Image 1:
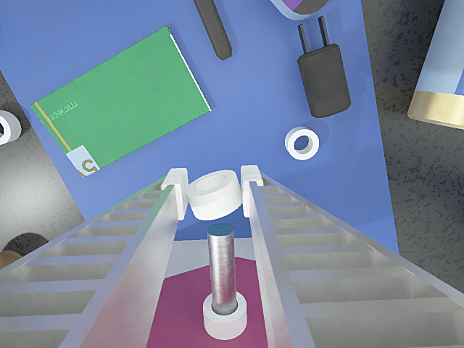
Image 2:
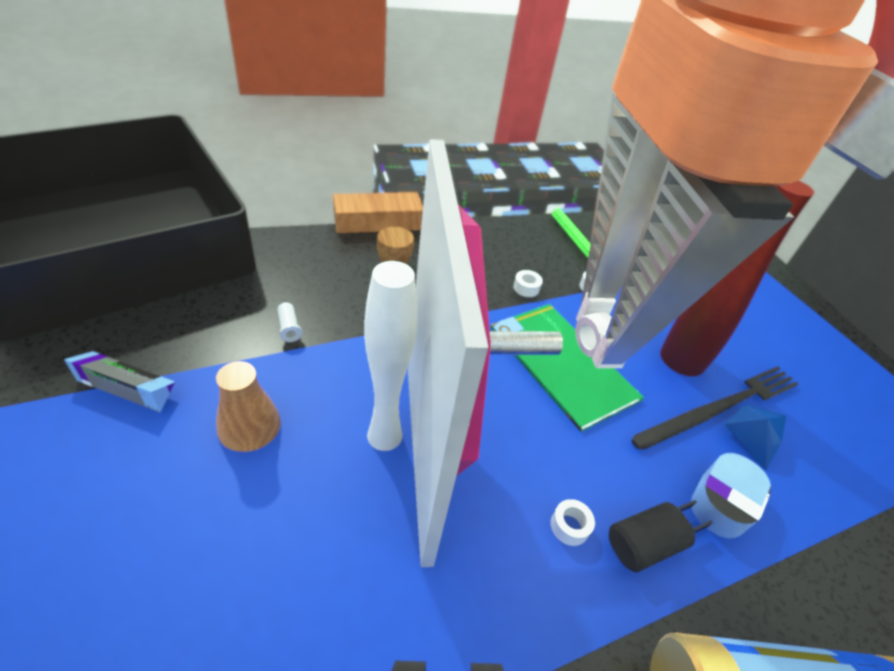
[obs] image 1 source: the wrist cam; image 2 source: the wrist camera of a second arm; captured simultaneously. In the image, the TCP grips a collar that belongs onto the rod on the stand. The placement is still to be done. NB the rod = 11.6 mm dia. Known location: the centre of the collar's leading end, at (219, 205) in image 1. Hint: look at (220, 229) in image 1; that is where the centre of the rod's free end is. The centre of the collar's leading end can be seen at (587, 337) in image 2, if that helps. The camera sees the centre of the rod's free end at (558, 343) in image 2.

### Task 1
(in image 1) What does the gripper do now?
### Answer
Tilt the collar's rear end 16 deg to the right, pivoting on its leading end. Shift the collar 5 mm away from the viewer. Then guide it straight on.
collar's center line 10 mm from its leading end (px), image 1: (210, 183)
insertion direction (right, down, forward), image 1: [0.04, 0.94, 0.34]
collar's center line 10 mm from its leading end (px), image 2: (604, 332)
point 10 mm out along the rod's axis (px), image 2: (577, 343)
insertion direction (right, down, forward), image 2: [-0.99, -0.01, -0.15]
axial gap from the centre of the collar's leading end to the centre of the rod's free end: 14 mm
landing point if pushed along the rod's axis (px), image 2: (561, 336)
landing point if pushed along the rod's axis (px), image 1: (220, 235)
